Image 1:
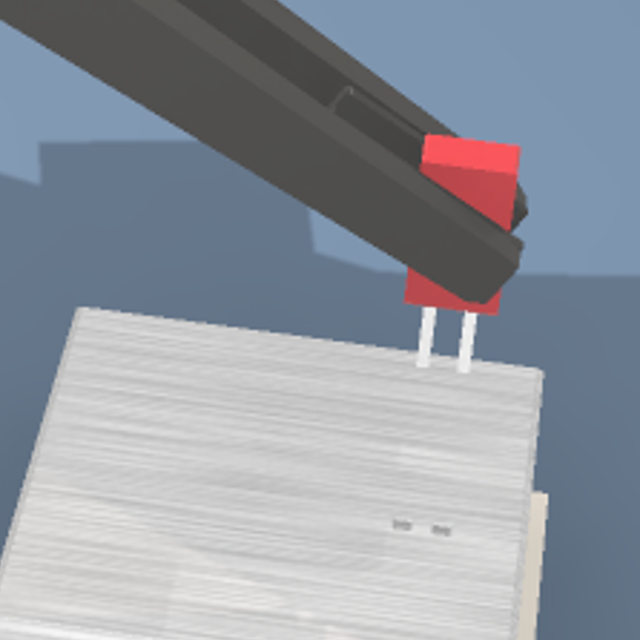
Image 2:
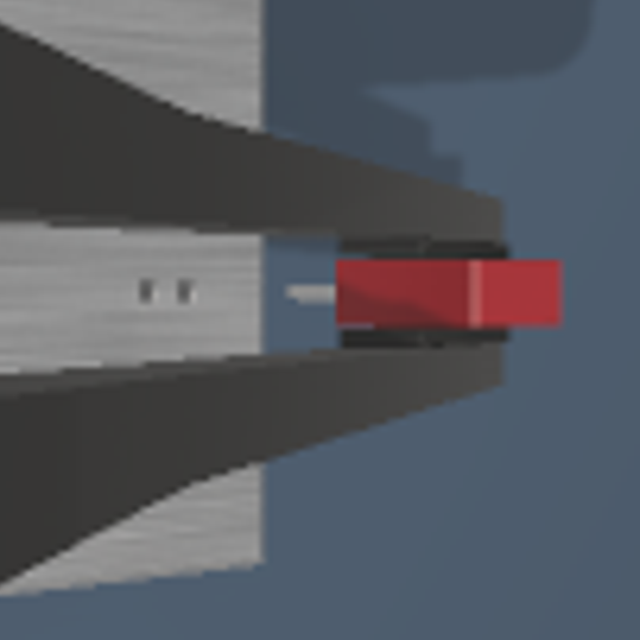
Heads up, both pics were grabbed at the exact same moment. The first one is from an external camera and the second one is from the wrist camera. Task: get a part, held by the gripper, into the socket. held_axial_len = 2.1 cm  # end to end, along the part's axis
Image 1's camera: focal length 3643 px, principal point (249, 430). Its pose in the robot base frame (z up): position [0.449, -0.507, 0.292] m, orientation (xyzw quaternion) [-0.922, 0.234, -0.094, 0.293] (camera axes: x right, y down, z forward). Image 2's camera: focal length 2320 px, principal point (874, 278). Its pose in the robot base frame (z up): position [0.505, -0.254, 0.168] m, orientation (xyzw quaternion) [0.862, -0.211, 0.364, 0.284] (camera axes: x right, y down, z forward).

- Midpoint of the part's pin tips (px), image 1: (443, 366)
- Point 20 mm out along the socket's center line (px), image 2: (338, 291)
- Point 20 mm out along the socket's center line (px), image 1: (447, 338)
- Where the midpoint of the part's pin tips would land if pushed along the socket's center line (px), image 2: (167, 291)
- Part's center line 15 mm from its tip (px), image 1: (463, 218)
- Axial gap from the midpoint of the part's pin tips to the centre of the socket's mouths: 1.71 cm
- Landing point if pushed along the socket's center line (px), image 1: (421, 526)
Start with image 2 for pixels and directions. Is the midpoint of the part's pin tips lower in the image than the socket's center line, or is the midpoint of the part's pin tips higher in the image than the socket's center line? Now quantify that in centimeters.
0.00 cm
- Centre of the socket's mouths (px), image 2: (168, 290)
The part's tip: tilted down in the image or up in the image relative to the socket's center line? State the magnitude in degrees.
0°
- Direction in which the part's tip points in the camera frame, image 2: [-0.79, 0.00, 0.61]
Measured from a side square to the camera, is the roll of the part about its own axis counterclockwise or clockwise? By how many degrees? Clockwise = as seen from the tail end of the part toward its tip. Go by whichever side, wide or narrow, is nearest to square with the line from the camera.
Unclear from this view: somewhere between 6° clockwise and 23° counterclockwise. A closer look or another angle would help.
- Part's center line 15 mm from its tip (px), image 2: (454, 292)
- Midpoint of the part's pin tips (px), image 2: (312, 291)
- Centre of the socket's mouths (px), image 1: (421, 526)
